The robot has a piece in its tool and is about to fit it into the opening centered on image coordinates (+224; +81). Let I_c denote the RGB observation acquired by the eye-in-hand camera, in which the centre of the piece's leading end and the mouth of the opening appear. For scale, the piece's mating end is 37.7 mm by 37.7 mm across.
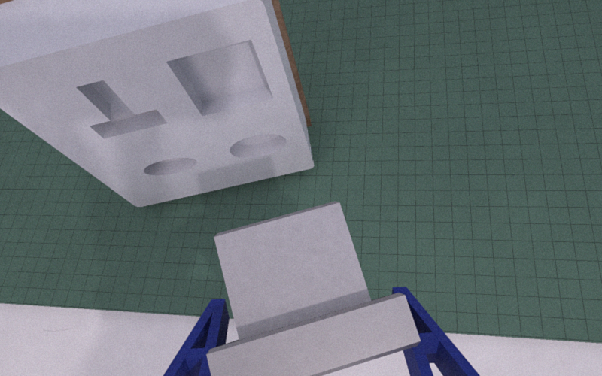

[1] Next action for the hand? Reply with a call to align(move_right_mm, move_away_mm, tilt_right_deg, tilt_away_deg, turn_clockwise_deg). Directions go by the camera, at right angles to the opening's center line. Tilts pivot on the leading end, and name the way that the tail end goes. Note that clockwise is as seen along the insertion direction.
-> align(-14.9, 22.8, -8, -10, -9)
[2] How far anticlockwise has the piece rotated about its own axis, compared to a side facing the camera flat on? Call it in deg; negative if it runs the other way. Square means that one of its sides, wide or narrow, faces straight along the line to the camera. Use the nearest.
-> -1
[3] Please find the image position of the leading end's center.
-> (279, 230)
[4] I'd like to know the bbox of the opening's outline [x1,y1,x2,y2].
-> [166, 39, 273, 116]
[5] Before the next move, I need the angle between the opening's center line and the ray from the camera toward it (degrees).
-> 46 deg
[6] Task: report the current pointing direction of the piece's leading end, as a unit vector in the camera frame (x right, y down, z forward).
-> [-0.28, -0.94, 0.21]
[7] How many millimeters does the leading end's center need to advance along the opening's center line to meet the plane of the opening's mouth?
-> 87.8 mm
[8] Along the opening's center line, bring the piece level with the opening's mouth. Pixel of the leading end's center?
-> (253, 40)
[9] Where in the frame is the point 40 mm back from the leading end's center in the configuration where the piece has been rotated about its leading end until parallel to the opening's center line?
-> (296, 353)
